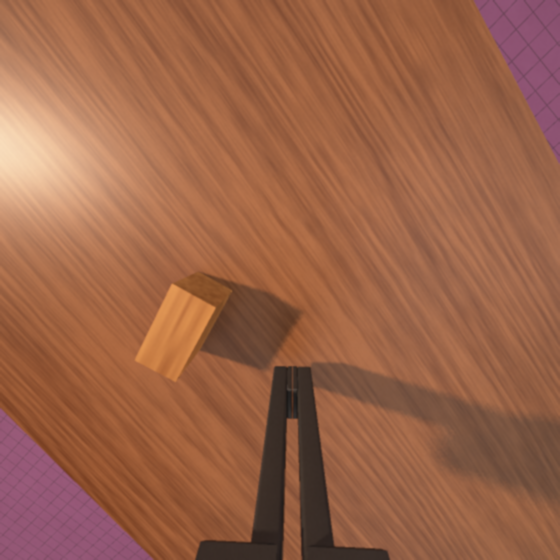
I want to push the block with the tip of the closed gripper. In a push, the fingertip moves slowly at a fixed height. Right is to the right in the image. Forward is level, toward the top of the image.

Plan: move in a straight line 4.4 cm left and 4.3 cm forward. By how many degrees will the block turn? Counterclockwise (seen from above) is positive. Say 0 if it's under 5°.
40
